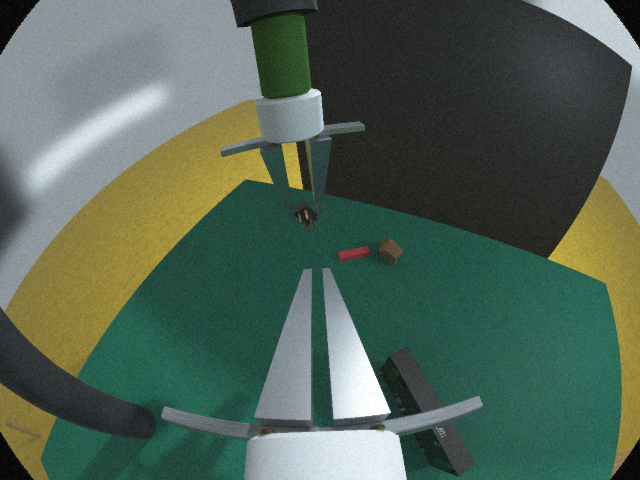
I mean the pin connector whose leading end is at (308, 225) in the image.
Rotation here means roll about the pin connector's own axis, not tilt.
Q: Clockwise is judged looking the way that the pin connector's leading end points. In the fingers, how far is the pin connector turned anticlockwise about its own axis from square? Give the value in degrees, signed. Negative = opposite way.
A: -23
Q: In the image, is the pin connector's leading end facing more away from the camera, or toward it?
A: toward
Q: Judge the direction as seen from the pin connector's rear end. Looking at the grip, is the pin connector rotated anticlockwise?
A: no
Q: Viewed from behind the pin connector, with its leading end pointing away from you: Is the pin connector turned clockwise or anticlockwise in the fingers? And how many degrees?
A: clockwise, 23°
